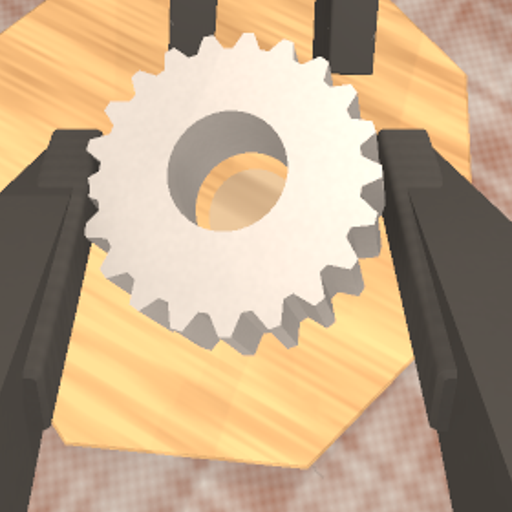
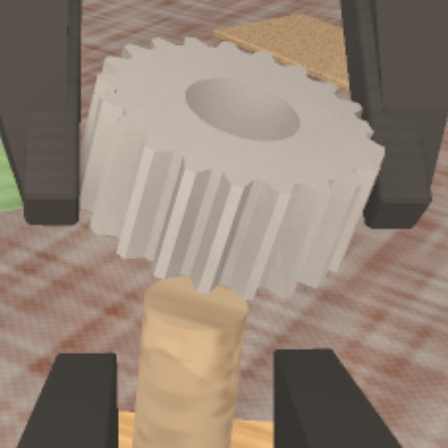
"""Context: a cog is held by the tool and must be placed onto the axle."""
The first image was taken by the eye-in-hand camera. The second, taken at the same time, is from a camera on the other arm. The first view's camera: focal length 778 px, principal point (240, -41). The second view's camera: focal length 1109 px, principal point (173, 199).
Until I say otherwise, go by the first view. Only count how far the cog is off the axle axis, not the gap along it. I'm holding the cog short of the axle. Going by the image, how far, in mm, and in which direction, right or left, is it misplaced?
0.7 mm, left
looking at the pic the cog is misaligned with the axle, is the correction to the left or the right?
to the right
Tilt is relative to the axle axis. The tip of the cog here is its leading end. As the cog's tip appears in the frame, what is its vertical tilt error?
Tip tilted down
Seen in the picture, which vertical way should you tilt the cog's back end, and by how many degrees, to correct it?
Down, 8.2°
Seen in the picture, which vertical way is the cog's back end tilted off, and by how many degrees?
Up, 8.2°
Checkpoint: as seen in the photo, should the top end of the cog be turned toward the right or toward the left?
right
